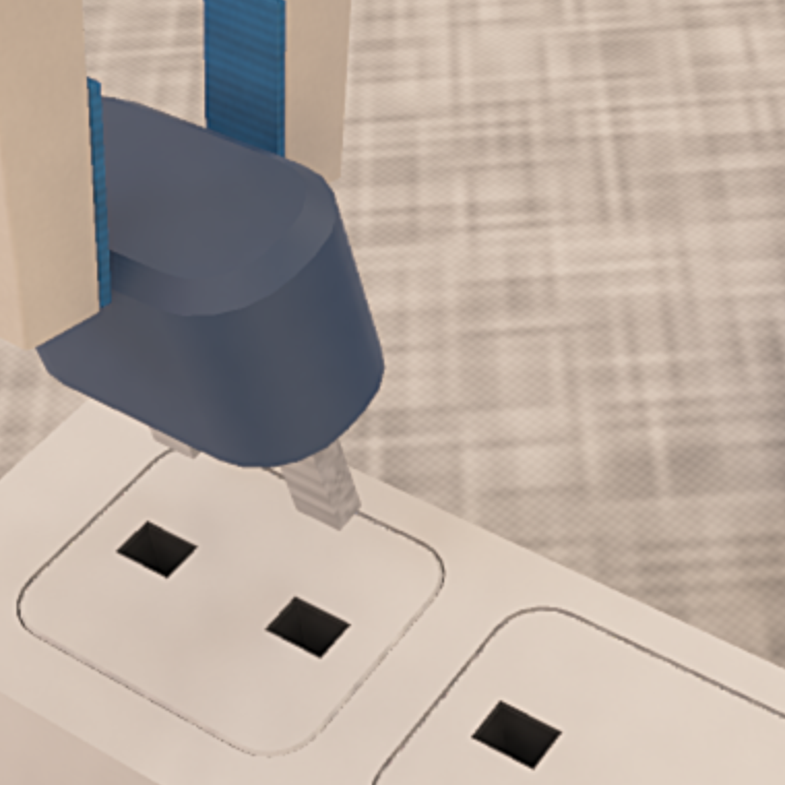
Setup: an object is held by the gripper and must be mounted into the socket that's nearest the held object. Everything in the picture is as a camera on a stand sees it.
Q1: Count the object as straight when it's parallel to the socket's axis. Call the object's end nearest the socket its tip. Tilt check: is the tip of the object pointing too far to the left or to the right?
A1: right

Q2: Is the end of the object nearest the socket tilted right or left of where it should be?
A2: right

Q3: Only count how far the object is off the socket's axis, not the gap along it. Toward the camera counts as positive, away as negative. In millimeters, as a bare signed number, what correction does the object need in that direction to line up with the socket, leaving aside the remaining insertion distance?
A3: 9.0

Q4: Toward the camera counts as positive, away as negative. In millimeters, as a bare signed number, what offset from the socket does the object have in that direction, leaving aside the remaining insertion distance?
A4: -9.0

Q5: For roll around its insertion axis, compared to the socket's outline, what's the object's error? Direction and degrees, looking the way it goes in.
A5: Clockwise 2°

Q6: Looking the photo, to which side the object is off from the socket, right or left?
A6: Right

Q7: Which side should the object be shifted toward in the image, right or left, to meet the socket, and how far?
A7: Left, 5.6 mm

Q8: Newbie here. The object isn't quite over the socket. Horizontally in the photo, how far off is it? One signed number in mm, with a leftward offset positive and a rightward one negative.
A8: -5.6 mm
